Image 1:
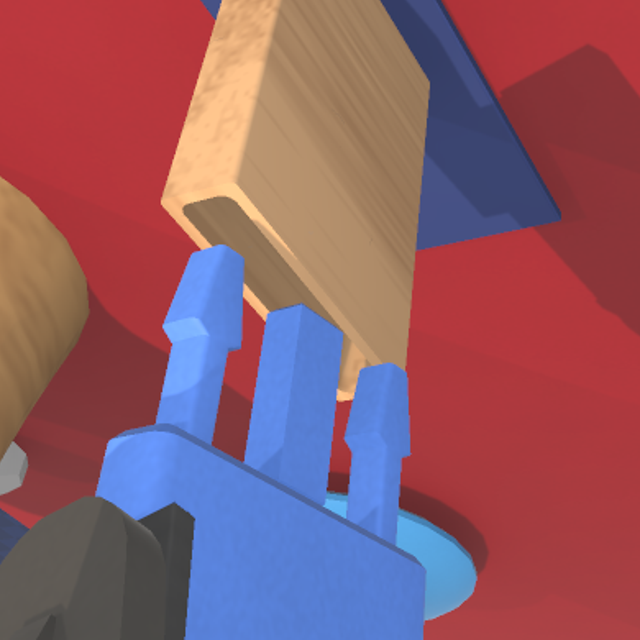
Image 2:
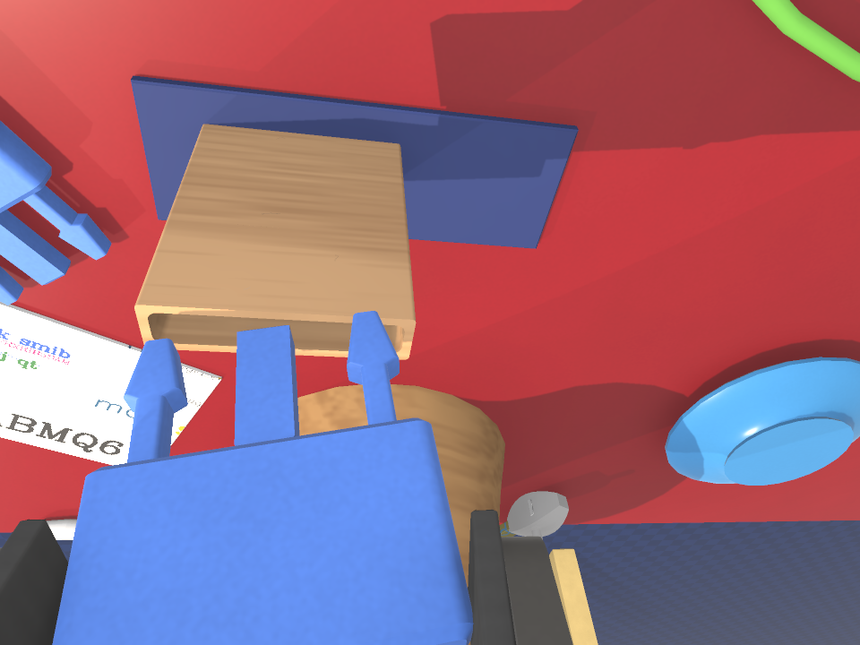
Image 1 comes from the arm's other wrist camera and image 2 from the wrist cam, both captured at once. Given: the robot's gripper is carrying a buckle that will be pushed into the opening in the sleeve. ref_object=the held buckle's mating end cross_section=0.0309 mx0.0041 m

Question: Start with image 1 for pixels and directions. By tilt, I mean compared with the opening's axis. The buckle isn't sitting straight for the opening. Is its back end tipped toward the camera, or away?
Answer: Away
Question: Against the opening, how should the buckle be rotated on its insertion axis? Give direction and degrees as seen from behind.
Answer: Clockwise 9°
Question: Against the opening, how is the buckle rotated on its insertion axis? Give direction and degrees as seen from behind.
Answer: Anticlockwise 9°
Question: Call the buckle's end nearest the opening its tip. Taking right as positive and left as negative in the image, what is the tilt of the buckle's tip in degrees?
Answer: -2°
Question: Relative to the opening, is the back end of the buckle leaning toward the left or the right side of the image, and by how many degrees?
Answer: Toward the right side, 2 degrees
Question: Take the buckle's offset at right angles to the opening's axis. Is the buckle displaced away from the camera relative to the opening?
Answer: No
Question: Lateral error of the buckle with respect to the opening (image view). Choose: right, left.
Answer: Right
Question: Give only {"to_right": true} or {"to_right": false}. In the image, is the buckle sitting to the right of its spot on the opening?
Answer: {"to_right": true}
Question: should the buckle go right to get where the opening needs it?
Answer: no
